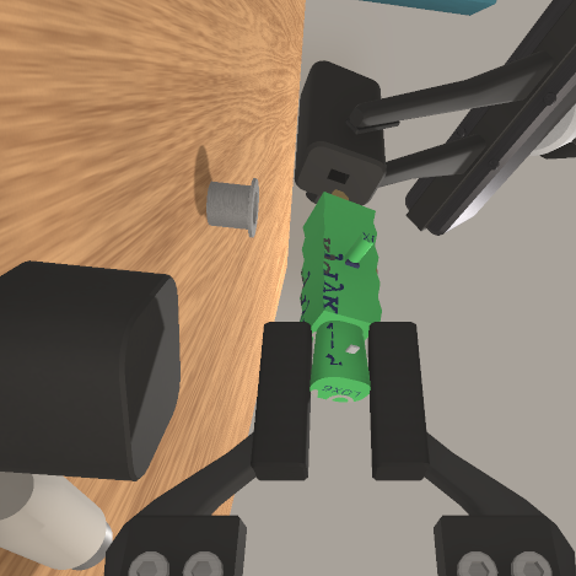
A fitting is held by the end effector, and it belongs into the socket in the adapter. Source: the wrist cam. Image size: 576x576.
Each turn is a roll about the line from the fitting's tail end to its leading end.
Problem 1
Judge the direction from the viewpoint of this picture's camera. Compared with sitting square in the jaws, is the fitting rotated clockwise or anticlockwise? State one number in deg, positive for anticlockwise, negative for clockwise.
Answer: -26
